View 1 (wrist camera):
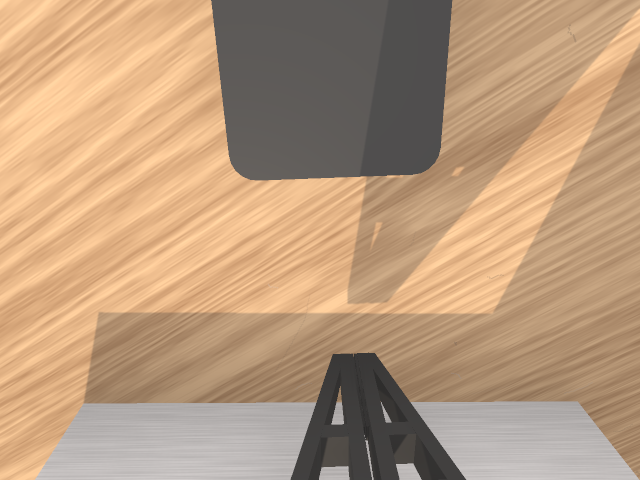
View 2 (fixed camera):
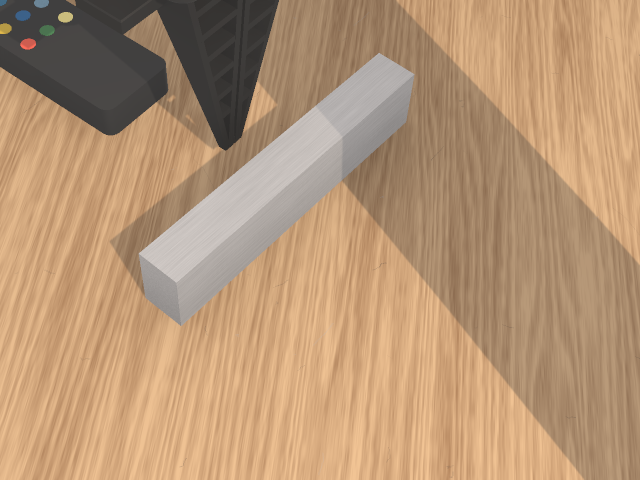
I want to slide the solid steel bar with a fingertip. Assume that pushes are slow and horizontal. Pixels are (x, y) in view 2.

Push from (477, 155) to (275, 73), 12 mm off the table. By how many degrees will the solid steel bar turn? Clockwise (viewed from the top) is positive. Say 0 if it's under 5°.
-39
